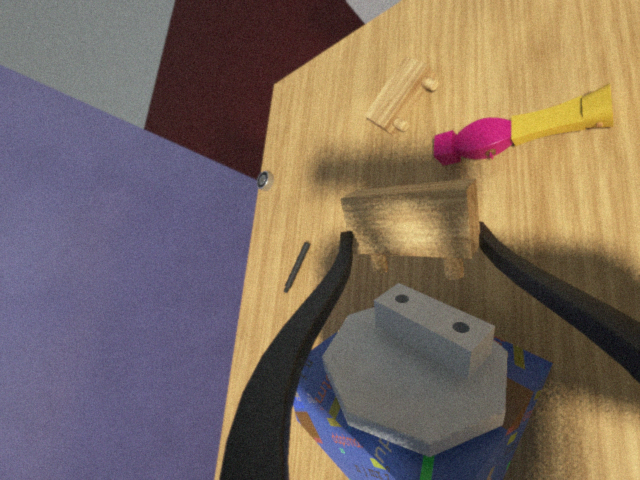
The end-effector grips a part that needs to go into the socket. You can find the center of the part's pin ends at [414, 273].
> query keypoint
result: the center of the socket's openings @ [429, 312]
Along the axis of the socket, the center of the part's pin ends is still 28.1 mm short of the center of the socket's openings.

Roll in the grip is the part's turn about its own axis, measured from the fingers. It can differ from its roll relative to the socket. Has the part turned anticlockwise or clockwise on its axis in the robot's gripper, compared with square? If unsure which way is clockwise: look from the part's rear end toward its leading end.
Clockwise
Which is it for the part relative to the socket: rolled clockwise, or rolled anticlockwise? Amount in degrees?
15 degrees anticlockwise
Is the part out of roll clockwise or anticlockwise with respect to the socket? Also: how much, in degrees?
15 degrees anticlockwise
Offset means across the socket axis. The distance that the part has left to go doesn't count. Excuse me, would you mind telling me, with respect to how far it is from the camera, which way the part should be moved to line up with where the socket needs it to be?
Farther from the camera
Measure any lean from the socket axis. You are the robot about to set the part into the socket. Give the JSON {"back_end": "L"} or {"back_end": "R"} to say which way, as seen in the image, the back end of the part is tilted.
{"back_end": "L"}
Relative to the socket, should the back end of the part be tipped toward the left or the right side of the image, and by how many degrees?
Toward the right side, 8 degrees
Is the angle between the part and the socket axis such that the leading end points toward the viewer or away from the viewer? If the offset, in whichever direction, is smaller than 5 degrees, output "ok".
Toward
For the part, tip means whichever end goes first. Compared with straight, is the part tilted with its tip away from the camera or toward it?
It's tilted with its tip toward the camera.
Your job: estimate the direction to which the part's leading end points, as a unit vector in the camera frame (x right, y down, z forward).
[0.22, 0.92, 0.33]
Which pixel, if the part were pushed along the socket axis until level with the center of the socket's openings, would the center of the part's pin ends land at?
[414, 324]
